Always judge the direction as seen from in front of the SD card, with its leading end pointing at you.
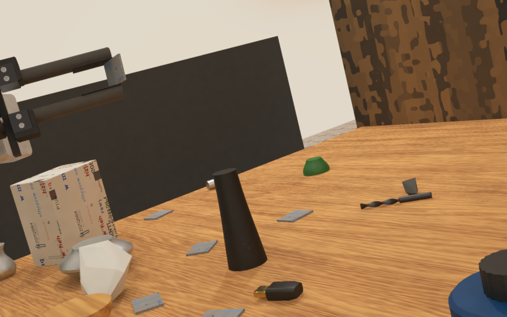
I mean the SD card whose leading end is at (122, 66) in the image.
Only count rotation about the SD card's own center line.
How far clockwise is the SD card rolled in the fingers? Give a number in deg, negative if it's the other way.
5
